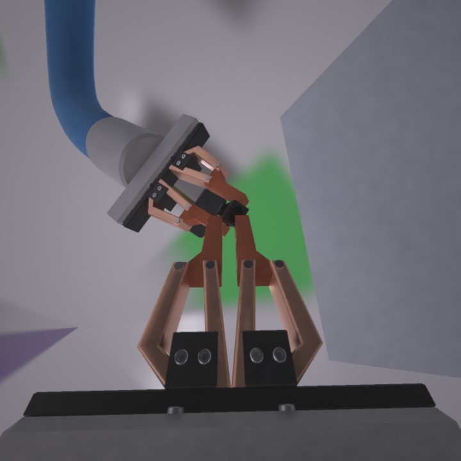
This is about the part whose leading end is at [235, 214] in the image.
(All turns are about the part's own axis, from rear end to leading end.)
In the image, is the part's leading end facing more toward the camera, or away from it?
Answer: toward

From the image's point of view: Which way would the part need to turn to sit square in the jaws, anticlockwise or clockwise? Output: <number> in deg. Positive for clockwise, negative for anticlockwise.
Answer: 4

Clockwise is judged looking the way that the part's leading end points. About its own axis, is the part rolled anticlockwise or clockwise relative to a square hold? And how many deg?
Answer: 4° clockwise
